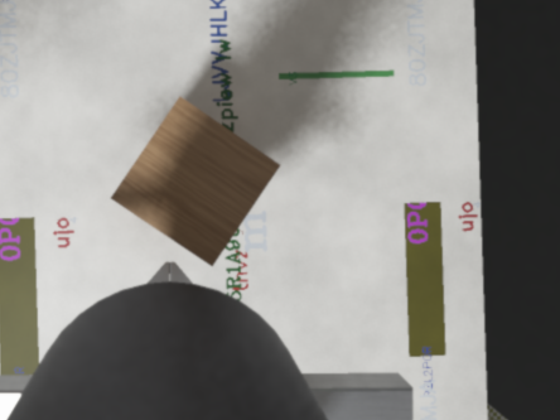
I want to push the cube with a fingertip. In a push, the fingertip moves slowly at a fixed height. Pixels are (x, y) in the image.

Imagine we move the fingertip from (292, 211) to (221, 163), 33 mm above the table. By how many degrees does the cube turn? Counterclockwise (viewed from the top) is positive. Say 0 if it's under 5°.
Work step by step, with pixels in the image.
In the image, it goes mostly left.
The center of mass is at (191, 174).
The push's line passes above the center of mass.
Pushing left, above the center of mass, turns it counterclockwise.
Answer: 31
